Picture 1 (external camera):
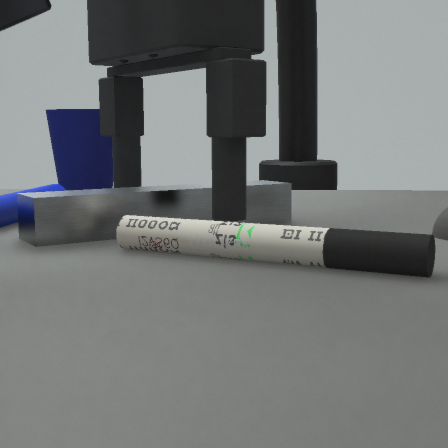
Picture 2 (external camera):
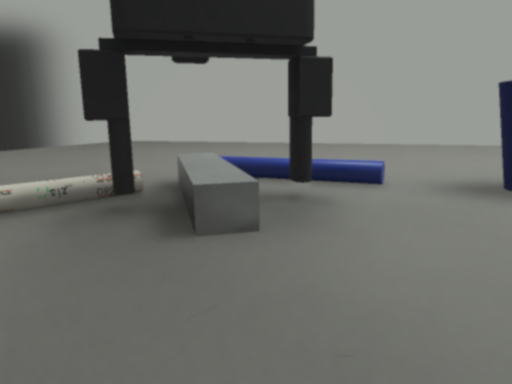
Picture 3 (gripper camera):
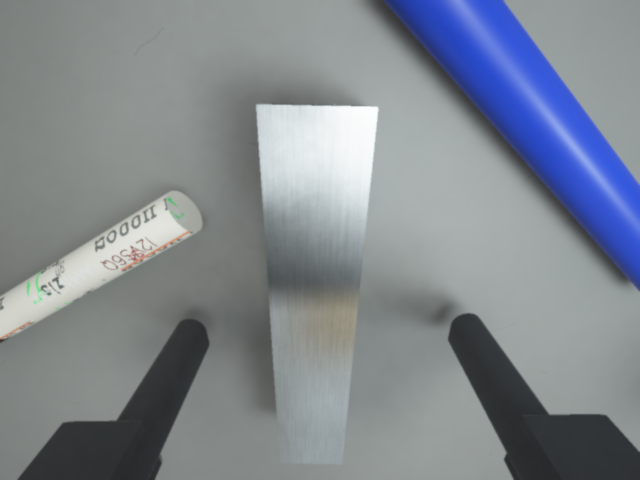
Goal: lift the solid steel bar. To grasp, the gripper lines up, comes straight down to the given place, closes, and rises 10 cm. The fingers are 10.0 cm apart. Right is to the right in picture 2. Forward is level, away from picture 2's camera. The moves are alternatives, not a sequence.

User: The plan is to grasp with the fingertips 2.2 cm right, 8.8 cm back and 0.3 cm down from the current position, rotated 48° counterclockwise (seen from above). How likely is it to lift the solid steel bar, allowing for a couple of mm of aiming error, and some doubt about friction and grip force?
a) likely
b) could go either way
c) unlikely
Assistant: c

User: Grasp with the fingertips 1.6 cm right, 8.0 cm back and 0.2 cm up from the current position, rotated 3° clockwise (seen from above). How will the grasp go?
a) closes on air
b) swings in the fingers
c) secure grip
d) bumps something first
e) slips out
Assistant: a

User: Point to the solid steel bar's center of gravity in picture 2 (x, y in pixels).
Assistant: (207, 182)

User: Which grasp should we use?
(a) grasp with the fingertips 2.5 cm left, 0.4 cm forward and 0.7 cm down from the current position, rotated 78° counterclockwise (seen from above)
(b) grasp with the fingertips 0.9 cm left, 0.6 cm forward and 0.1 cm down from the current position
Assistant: (b)

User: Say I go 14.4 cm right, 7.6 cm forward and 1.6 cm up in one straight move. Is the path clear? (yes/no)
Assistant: no

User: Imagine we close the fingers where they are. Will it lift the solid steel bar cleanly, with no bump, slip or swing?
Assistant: Yes

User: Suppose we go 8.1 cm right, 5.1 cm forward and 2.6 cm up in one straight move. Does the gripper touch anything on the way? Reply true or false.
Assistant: true

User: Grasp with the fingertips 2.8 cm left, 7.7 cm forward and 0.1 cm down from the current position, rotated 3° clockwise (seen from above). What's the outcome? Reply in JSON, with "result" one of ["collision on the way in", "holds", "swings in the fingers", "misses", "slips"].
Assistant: {"result": "collision on the way in"}

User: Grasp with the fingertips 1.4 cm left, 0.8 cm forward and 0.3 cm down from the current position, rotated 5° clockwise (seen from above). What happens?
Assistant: It's held firmly, and lifts cleanly.

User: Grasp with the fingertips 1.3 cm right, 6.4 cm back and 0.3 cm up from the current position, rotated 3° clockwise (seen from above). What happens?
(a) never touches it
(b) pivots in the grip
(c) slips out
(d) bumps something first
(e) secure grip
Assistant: b
